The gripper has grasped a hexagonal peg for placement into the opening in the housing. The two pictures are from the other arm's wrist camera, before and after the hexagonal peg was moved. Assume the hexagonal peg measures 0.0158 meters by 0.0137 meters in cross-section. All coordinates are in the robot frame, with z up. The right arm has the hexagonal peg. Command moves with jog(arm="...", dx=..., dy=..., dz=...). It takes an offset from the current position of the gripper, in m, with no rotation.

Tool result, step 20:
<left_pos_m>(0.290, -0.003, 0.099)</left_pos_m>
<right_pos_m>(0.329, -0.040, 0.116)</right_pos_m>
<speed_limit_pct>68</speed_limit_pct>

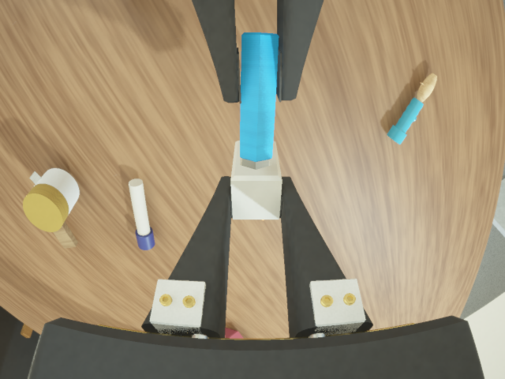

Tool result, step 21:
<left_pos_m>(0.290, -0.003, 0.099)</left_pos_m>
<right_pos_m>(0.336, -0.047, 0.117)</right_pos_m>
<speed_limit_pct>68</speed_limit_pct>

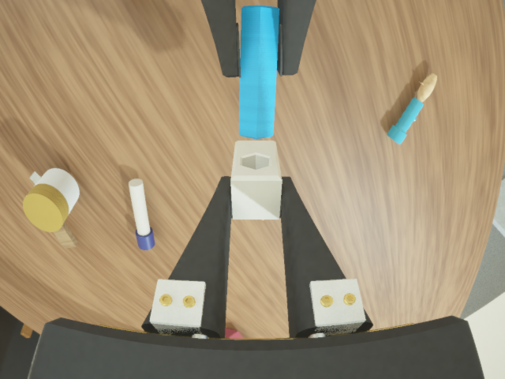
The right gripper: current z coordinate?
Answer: 0.117 m
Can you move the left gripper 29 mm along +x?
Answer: jog(arm="left", dx=0.029, dy=0.000, dz=0.000)
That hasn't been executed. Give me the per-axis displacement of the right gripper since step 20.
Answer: (0.007, -0.007, 0.001)
